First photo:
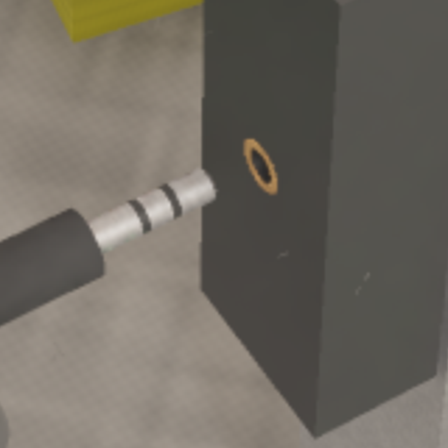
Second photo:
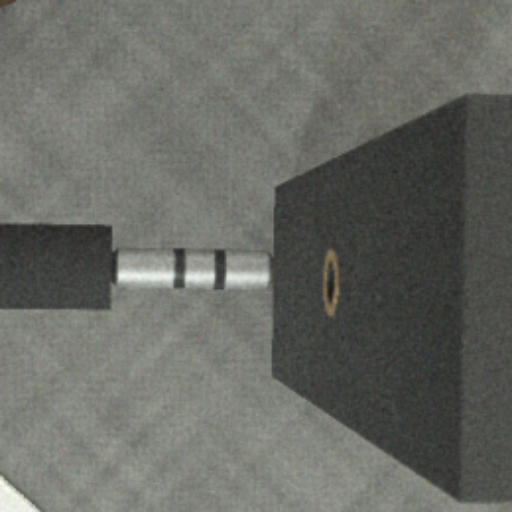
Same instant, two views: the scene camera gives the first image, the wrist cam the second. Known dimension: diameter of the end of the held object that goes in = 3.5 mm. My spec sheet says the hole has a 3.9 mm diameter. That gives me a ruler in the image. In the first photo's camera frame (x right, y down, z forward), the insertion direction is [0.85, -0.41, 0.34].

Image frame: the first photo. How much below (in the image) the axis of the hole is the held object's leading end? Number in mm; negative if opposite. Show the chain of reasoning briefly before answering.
Leading end at (209, 182), hole at (261, 166)
Gap along the axis ≈ 5.2 mm
Pushed straight in, it lands at (255, 160)
Its miss has a component of 7.9 px toward the top of the picture
Scale that way ≈ 10.17 px/mm
Offset = 7.9 / 10.17 = 0.8 mm
So: -0.8
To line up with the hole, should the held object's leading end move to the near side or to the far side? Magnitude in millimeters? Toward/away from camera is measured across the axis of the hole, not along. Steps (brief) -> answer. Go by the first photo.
The first photo: leading end at (209, 182), hole at (261, 166)
The second photo: leading end at (271, 269), hole at (330, 282)
Let g be the gap along the axis, d the offset away from the first photo's camera, and s the offset downward in the first photo
s ≈ -0.8 mm
In the first photo it looks 5.2 mm out along the axis: 0.94 g + 0.34 d = 5.2
In the second photo it looks -1.0 mm across the axis (down is positive): -0.55 d + 0.83 s = -1.0
Solving: g = 5.3 mm, d = 0.6 mm
So: near side, 0.6 mm
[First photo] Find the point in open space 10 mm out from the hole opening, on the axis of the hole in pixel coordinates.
(173, 208)
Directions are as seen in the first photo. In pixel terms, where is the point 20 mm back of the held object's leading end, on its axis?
(31, 268)
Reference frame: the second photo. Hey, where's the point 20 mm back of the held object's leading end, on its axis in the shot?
(41, 266)
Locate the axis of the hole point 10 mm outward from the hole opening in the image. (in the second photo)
(217, 281)
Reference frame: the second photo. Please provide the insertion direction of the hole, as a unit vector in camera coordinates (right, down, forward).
[0.99, 0.01, 0.11]
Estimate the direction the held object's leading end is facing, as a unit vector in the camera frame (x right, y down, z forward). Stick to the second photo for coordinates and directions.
[0.99, 0.01, 0.11]
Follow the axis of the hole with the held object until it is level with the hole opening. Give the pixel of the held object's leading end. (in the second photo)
(330, 270)
